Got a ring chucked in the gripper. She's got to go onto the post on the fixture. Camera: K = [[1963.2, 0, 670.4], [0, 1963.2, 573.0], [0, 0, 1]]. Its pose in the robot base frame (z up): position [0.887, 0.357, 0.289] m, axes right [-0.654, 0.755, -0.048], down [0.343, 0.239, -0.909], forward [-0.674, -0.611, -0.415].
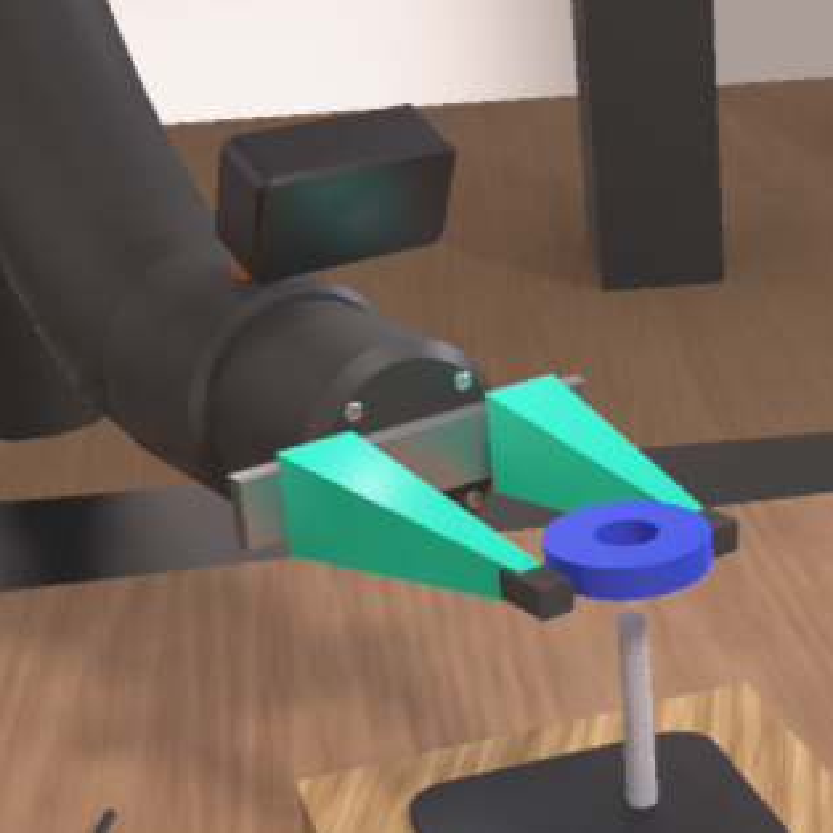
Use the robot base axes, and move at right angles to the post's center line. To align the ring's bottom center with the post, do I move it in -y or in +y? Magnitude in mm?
-y, 1 mm
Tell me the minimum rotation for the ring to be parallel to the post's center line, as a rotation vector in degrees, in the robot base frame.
[0, 0, 0]
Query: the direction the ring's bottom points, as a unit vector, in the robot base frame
[0.00, 0.00, -1.00]
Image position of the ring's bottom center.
[628, 564]
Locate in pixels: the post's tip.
[631, 617]
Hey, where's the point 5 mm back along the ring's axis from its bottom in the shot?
[626, 545]
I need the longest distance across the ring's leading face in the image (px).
167 px
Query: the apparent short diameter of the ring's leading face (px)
69 px
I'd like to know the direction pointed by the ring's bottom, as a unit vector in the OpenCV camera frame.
[0.05, 0.91, 0.42]
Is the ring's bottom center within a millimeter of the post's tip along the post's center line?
No
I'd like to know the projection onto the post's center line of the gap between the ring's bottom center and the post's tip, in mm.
14 mm
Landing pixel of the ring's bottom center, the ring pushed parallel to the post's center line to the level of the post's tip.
[631, 619]
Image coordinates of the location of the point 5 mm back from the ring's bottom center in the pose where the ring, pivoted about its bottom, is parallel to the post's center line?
[627, 545]
